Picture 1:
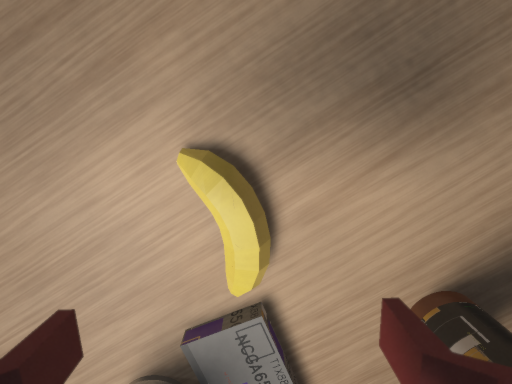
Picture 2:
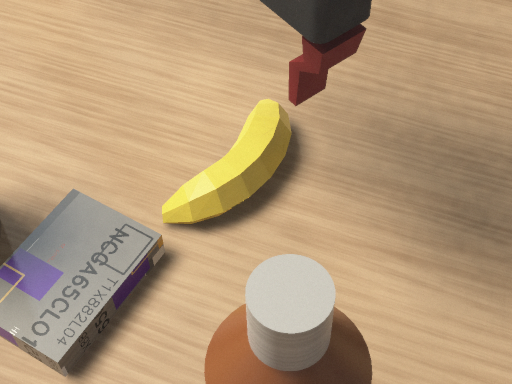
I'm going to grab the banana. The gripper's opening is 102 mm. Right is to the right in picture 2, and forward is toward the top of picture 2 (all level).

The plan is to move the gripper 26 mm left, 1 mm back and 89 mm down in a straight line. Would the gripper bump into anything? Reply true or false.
false
